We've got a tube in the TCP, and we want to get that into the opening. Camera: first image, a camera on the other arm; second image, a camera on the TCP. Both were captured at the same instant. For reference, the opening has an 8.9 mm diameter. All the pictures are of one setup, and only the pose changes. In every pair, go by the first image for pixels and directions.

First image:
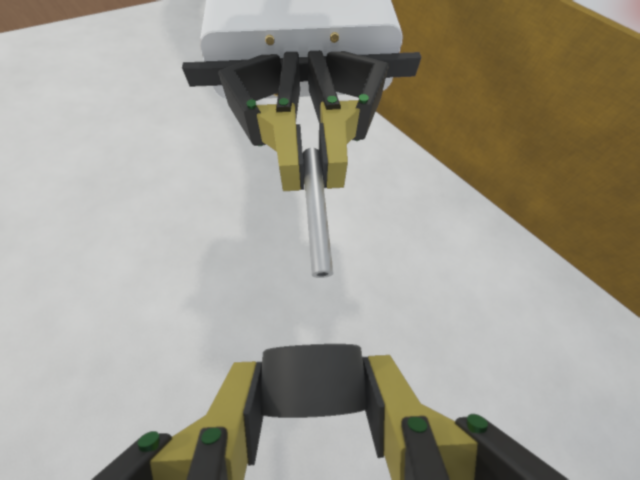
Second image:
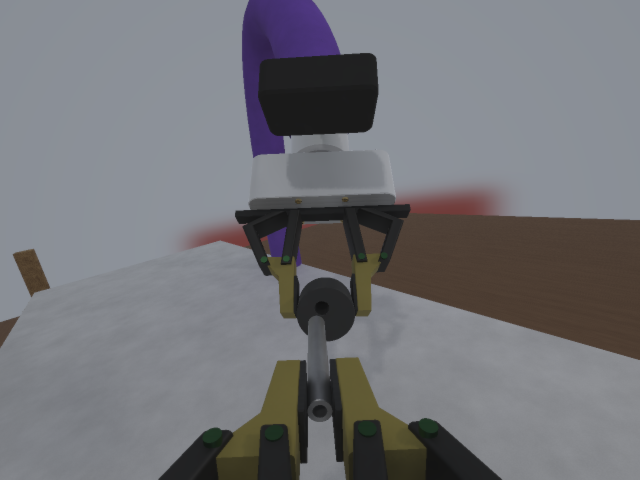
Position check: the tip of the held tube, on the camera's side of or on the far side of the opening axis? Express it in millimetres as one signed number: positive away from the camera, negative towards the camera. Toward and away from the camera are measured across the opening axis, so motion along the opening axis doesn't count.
-2

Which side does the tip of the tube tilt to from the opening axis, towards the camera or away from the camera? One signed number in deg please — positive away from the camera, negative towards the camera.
-2.0

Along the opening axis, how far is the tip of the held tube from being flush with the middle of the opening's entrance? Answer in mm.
26 mm

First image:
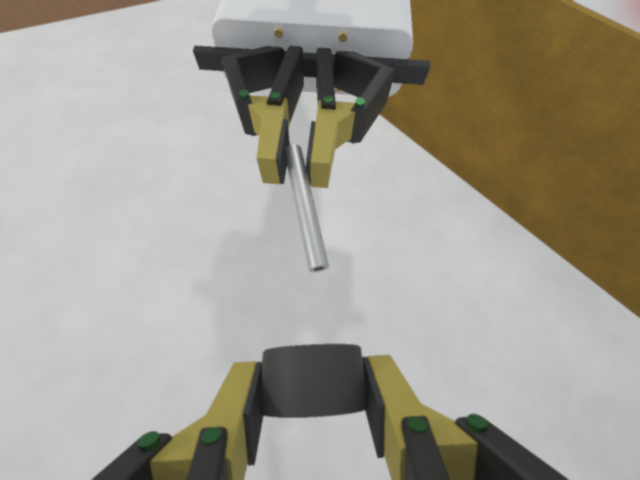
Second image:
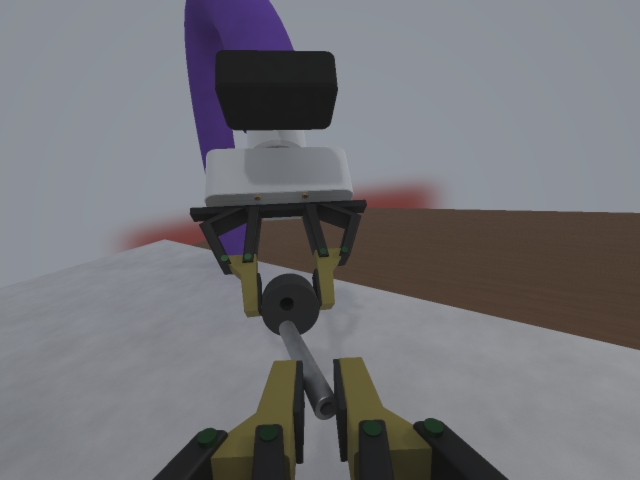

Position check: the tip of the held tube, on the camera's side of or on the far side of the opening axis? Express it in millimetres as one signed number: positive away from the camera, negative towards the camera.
1

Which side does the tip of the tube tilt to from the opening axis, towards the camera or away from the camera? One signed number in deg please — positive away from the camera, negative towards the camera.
1.1

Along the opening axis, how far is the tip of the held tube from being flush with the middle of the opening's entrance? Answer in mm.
30 mm

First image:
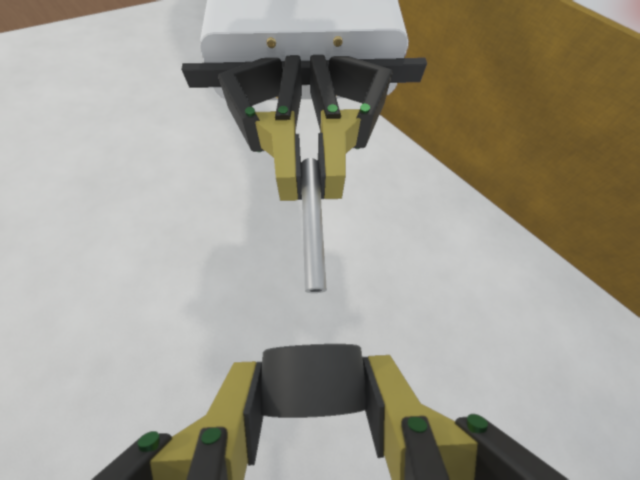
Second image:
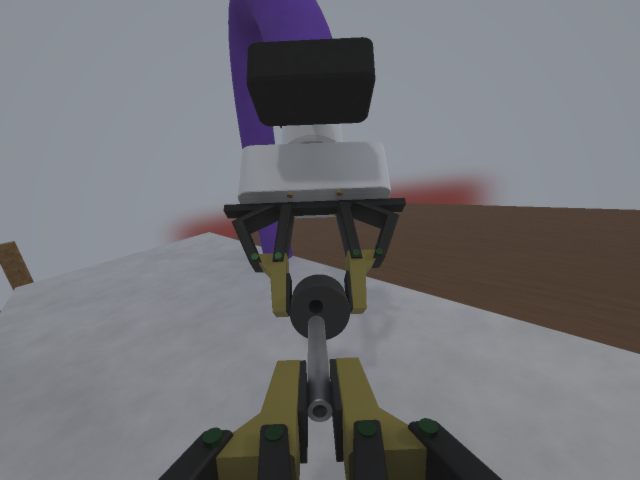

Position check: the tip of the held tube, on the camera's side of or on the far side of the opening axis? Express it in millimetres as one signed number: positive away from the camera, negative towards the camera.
0

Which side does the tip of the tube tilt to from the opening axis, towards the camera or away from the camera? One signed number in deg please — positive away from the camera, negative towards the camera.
0.0

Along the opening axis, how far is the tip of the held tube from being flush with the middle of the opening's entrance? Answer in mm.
21 mm

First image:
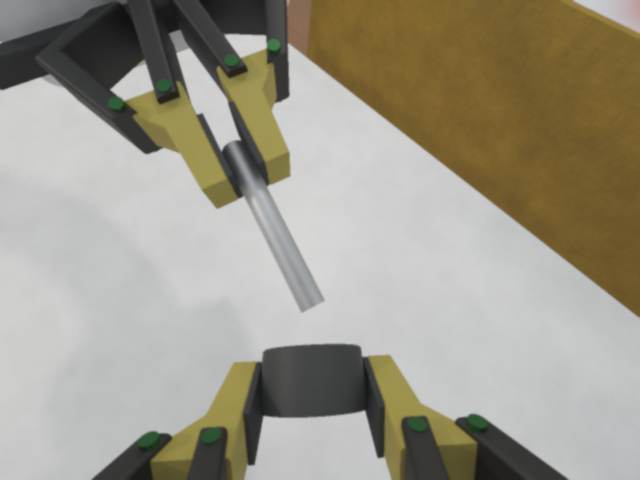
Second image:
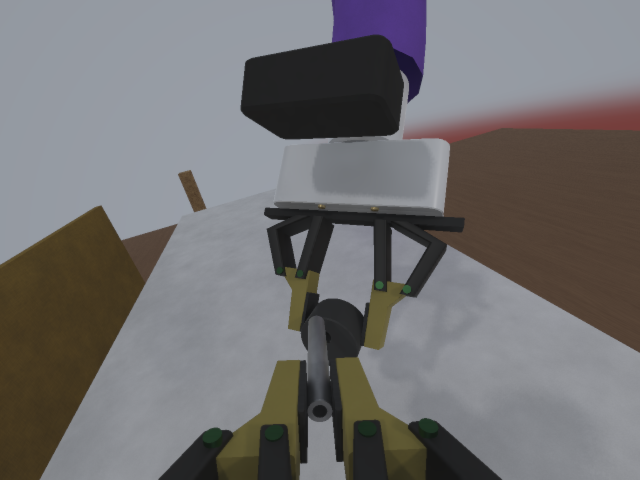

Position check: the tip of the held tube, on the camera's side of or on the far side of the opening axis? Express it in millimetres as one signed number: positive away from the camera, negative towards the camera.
-18

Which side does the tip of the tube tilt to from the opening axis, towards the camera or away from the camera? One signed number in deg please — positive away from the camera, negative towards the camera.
13.4

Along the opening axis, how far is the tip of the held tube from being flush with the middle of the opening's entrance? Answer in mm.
11 mm

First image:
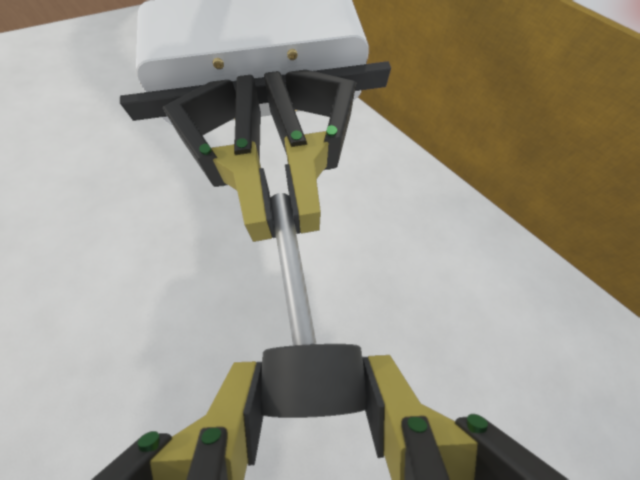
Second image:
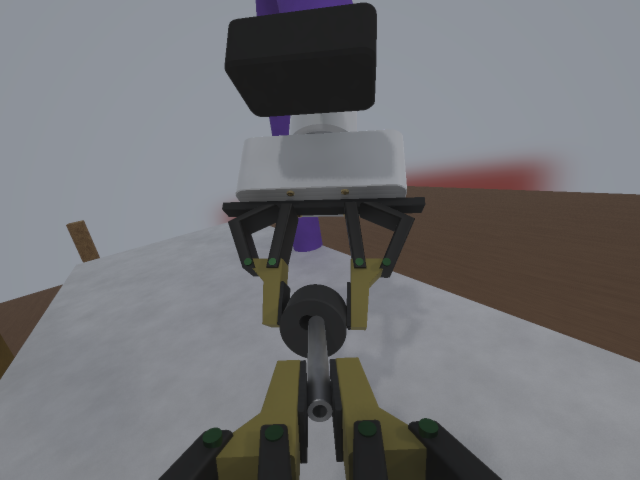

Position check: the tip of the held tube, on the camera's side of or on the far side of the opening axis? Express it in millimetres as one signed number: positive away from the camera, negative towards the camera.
0

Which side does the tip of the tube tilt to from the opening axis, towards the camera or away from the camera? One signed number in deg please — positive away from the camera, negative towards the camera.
2.8

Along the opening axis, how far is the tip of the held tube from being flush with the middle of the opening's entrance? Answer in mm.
1 mm
